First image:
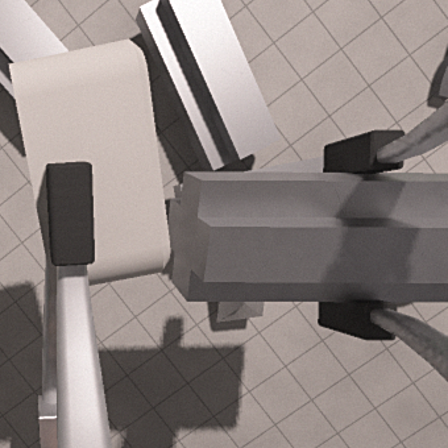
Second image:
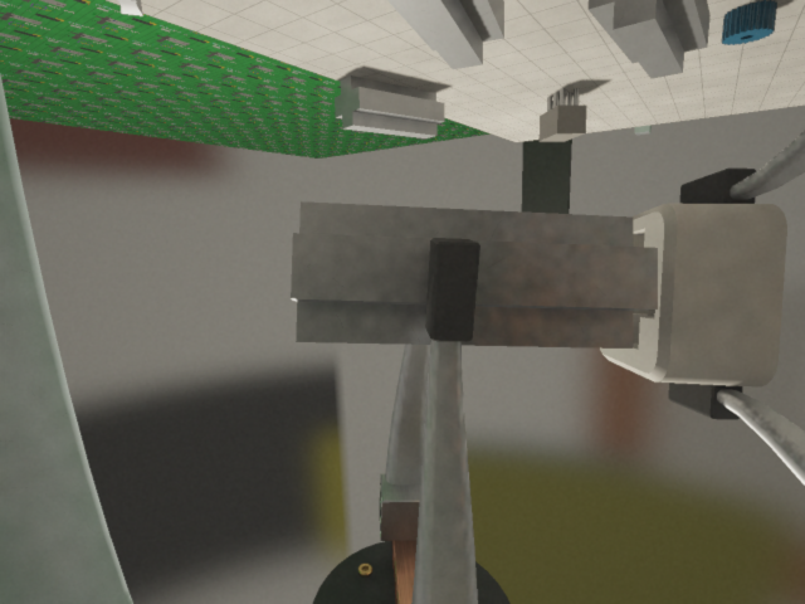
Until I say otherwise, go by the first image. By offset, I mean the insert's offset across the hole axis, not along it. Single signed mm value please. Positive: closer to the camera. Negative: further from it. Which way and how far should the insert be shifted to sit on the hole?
4

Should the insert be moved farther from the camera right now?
No

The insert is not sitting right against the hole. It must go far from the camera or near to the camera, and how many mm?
Near to the camera, by 4 mm.

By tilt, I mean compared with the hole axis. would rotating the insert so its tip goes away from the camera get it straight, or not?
yes

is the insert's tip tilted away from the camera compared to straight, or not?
no

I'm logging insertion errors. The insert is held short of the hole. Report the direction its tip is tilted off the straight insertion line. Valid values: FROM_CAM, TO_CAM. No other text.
TO_CAM

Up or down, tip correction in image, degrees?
Down 11°

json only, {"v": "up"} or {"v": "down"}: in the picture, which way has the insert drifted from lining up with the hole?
{"v": "down"}
